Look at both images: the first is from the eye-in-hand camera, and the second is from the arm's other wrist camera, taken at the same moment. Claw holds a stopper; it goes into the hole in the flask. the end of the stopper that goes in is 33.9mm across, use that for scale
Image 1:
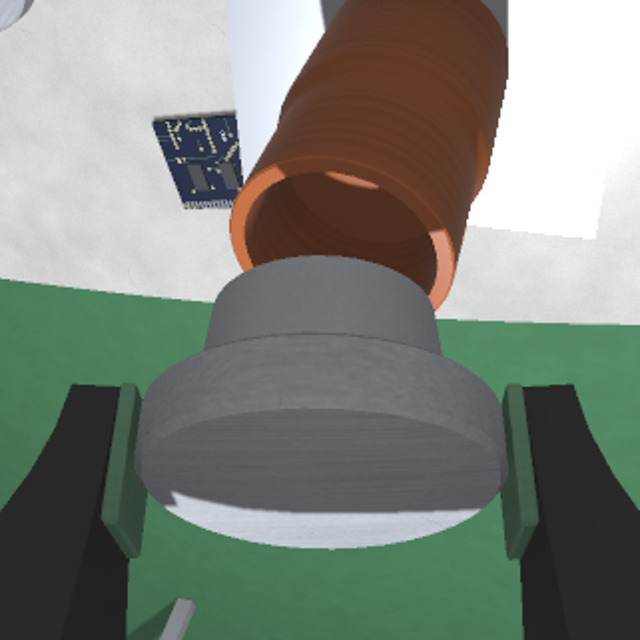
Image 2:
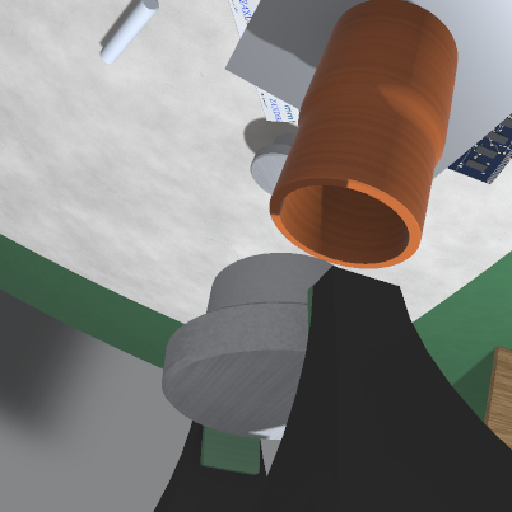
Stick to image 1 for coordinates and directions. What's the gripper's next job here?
Tilt the stopper's rear end 17 degrees left and 7 degrees toward the camera, pivoting on its leading end. Move the stopper 2 mm left and 12 mm away from the camera. Then guide it straight in.
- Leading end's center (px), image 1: (323, 323)
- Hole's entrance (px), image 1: (338, 254)
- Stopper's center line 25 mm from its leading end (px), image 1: (320, 483)
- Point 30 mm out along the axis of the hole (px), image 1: (287, 379)
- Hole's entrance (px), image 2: (343, 227)
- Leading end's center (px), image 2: (282, 295)
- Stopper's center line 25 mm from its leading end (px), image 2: (281, 397)
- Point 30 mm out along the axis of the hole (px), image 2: (312, 330)
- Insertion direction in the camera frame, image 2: [0.27, -0.72, 0.64]
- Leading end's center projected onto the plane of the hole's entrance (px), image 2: (315, 200)
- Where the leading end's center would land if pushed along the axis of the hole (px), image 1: (368, 208)
